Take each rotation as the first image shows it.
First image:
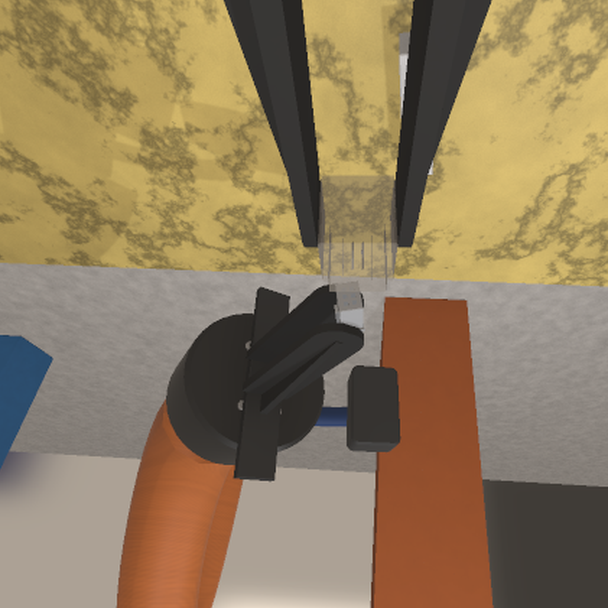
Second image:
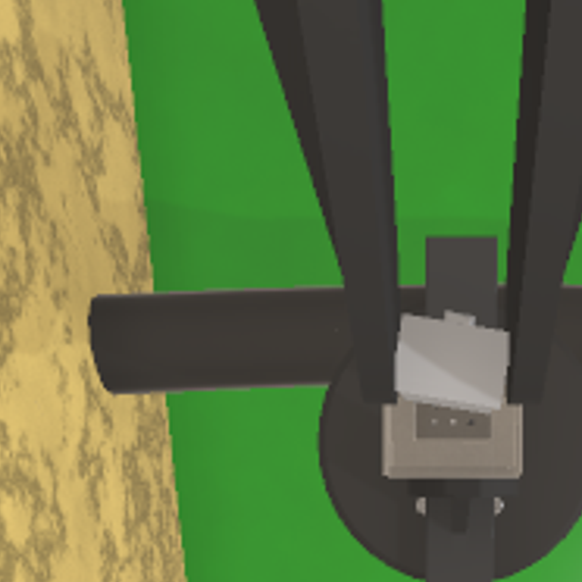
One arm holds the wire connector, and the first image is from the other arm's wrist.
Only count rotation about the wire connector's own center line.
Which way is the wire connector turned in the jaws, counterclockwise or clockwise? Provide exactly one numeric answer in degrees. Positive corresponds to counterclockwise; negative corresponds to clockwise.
9

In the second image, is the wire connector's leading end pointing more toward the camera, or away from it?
away

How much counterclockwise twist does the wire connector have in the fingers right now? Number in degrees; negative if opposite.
9
